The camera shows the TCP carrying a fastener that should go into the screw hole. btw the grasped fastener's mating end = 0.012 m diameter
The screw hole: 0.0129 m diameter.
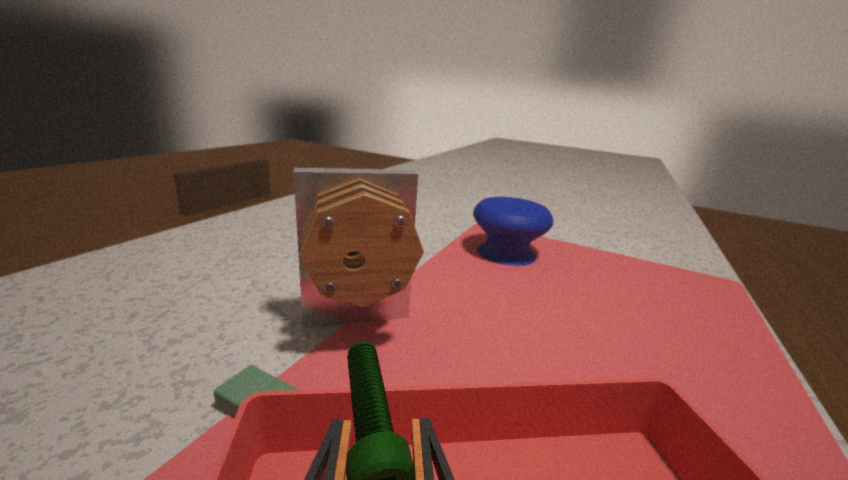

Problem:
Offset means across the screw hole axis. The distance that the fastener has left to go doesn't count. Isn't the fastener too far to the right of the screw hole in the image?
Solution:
No
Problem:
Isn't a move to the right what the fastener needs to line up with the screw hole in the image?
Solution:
Yes
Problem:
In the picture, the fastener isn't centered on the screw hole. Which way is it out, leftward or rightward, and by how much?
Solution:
Leftward, 3.8 mm
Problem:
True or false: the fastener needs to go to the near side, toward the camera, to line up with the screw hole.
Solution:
True
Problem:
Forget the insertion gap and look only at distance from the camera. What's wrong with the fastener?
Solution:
Too far from the camera.
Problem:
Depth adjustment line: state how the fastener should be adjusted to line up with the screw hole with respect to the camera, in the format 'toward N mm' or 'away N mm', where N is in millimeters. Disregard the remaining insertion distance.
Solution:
toward 1.2 mm
